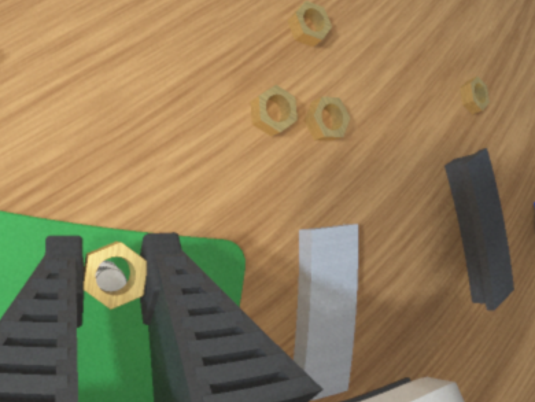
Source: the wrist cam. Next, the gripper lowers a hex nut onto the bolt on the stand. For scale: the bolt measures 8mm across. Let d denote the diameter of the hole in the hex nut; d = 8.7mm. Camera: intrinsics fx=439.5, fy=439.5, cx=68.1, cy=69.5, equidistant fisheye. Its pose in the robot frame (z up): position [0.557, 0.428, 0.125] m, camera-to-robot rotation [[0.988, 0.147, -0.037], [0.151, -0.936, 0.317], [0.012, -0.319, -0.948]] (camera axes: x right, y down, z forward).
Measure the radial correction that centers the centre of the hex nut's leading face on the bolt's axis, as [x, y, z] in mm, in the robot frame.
[0.5, -3.0, 0.0]
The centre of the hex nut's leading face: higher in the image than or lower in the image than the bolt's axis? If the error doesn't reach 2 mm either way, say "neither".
Higher
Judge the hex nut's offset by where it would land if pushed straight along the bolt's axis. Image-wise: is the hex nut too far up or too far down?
Too far up
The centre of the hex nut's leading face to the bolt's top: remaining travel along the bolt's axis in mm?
Can't tell exactly when looking along the axis: roughly 0 to 3 mm. A side view would help.
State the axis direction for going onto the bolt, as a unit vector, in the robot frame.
[0.00, 0.00, -1.00]
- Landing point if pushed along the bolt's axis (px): (110, 271)
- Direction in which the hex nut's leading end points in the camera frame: [-0.05, 0.35, 0.94]
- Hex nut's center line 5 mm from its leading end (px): (114, 275)
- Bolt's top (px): (110, 284)
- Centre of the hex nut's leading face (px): (111, 272)
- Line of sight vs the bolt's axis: 11°
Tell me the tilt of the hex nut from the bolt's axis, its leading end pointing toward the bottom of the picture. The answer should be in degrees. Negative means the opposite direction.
2
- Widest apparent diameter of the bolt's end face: 33 px
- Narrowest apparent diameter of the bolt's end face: 31 px
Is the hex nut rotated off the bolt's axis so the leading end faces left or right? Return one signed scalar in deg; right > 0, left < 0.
-2
